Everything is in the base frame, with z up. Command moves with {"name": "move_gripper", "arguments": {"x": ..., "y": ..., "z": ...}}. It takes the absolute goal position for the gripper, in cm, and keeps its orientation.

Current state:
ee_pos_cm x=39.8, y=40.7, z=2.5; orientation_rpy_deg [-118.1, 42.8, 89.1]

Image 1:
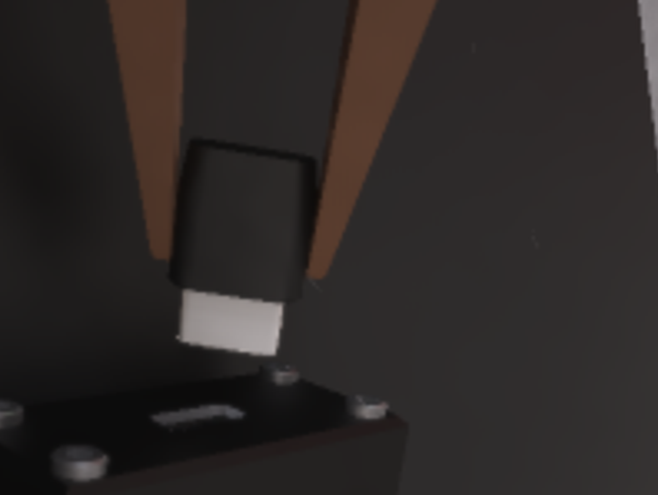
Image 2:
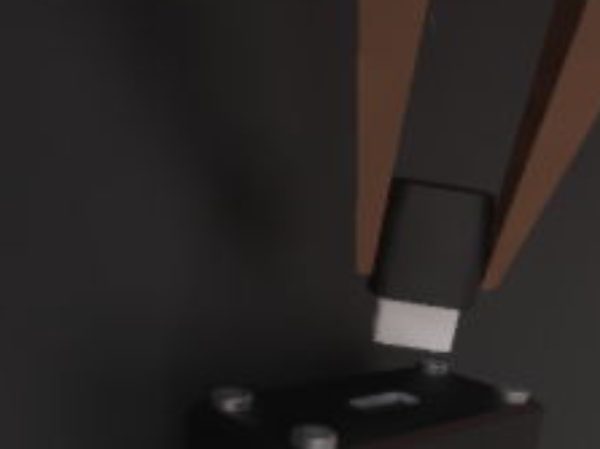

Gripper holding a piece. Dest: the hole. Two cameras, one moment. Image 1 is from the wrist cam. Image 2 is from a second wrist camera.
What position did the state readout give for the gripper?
x=39.8, y=40.7, z=2.5
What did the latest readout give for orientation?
[-118.1, 42.8, 89.1]
